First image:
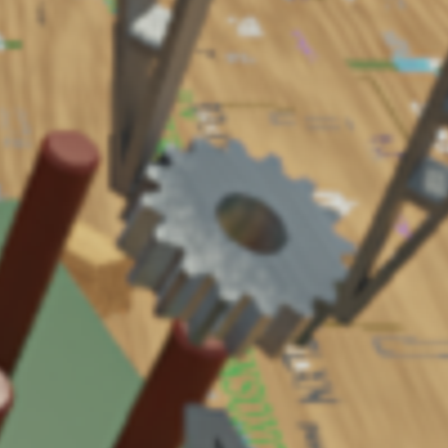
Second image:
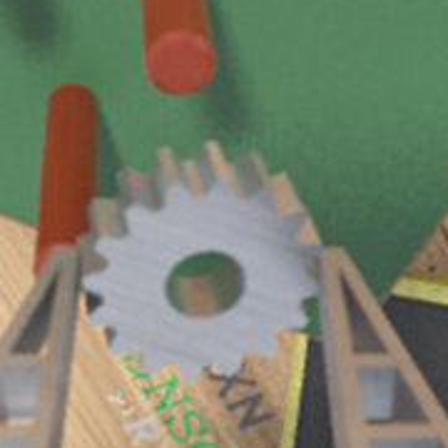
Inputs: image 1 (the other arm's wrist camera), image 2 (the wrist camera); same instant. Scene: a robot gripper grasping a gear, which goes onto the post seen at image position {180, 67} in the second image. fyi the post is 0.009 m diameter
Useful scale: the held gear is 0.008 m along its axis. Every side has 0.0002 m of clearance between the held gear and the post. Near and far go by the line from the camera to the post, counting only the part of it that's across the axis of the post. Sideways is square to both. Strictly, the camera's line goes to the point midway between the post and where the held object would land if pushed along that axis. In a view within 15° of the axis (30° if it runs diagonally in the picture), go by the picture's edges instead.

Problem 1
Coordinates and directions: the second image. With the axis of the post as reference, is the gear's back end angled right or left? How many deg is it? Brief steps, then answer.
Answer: Leading end at (193, 245)
10 mm back along its center line: (208, 293)
If it were straight, that would be at (199, 295)
The difference has a component of 9.4 px right
At about 8.91 px/mm, that's 9.4 / 8.91 = 1.1 mm
Its back end leans asin(1.1 / 10) = 6° that way, so its leading end points left
So: 6° right
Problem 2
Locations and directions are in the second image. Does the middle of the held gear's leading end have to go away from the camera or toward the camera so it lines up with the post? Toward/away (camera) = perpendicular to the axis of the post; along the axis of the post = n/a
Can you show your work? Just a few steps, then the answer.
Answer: The second image: leading end at (193, 245), post at (180, 67)
The first image: leading end at (220, 269), post at (207, 327)
Let g be the gap along the axis, d the offset away from the second image's camera, and s the offset to the right in the second image
s ≈ -0.7 mm
In the second image it looks 20.9 mm out along the axis: 0.44 g + 0.9 d = 20.9
In the first image it looks 7.0 mm out along the axis: 0.75 g - 0.66 d - 0.05 s = 7.0
Solving: g = 20.8 mm, d = 13.1 mm
So: toward
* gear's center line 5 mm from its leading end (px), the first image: (239, 242)
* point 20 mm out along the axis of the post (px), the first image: (261, 220)
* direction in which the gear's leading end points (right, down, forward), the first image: [-0.38, 0.57, 0.73]
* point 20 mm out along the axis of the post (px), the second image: (189, 145)
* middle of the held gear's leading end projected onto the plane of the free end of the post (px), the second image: (184, 157)
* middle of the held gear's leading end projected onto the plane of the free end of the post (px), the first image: (164, 382)
